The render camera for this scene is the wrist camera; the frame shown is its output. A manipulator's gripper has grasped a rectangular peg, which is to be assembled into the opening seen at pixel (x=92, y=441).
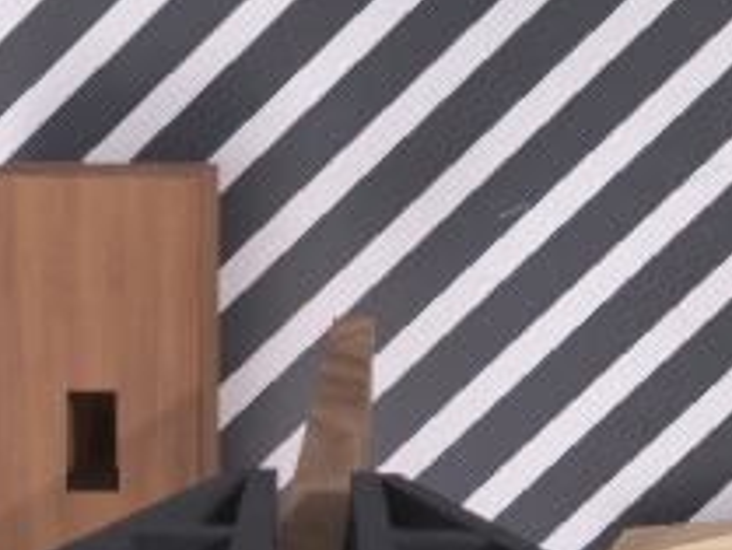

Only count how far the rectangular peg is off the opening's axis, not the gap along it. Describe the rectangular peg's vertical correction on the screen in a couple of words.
Move it down
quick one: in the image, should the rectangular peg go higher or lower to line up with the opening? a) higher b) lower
b
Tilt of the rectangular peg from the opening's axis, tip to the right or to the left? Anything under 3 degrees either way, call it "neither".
right
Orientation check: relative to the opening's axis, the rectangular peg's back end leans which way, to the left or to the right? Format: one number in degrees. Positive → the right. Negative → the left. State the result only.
-4
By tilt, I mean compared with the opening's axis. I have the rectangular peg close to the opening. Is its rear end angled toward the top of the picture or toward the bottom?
Bottom
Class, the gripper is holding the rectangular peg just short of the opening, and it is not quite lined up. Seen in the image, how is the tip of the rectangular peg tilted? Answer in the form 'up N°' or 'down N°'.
up 5°
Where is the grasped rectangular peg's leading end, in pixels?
(352, 364)
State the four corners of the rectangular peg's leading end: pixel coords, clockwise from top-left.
(333, 316), (374, 318), (371, 412), (331, 410)
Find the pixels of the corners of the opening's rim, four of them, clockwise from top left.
(65, 389), (117, 390), (118, 493), (67, 492)
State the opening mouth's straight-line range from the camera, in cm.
18.2 cm
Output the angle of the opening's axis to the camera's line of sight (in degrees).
17
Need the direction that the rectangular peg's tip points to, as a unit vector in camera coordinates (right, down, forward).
[0.07, -0.19, 0.98]
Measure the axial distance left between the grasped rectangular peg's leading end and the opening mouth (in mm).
9.1
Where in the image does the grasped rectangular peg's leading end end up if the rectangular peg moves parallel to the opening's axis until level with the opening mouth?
(351, 350)
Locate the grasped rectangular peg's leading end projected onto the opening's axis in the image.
(79, 460)
